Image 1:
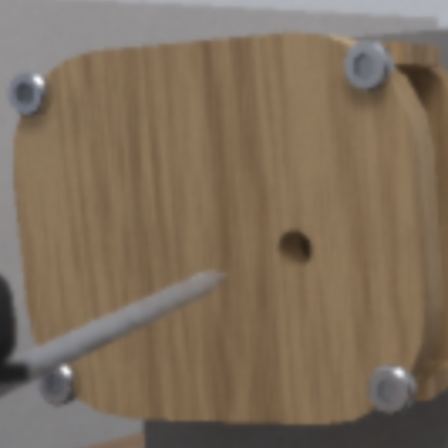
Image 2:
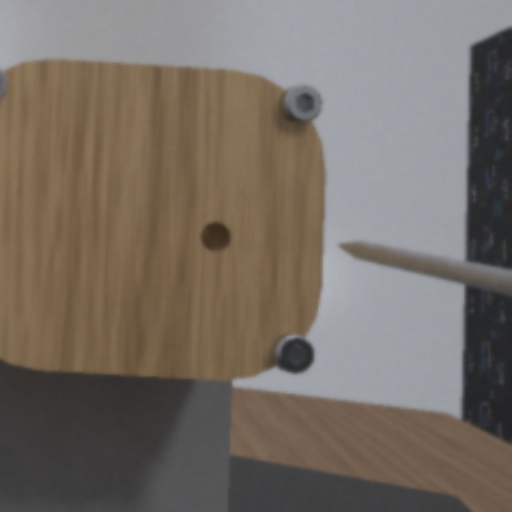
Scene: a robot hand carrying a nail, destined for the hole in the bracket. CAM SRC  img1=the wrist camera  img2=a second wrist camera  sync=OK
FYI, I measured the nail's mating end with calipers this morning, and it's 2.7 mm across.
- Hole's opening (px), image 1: [295, 249]
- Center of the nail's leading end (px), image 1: [226, 273]
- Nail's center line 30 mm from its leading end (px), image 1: [49, 357]
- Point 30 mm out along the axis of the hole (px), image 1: [163, 281]
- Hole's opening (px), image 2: [215, 236]
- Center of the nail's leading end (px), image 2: [338, 245]
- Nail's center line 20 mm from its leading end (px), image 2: [467, 273]
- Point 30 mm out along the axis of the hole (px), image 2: [348, 244]
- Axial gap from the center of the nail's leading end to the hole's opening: 23.3 mm
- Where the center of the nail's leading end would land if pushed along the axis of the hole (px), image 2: [237, 239]
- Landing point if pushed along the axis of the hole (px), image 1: [320, 250]

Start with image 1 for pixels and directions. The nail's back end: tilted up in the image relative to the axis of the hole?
No

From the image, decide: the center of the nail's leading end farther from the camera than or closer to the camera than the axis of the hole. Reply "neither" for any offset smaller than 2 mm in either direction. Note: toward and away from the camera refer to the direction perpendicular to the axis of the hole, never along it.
Closer

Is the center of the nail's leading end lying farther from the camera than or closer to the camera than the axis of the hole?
Closer

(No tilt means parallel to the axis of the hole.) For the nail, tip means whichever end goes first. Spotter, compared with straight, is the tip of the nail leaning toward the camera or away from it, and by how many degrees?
Toward the camera, 2°

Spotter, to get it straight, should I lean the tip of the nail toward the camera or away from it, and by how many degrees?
Away from the camera, 2°

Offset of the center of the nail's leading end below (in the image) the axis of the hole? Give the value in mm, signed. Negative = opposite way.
0.9
